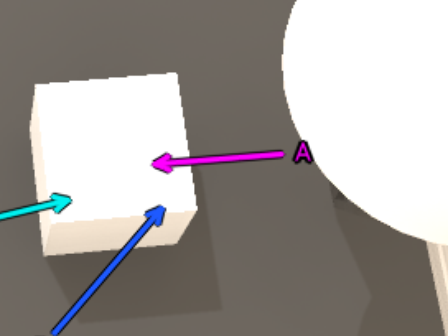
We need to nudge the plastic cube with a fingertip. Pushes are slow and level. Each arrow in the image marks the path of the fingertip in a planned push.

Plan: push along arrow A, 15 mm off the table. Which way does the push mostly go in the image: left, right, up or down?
left

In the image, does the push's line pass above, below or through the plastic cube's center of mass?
Through it

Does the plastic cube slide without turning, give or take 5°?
Yes
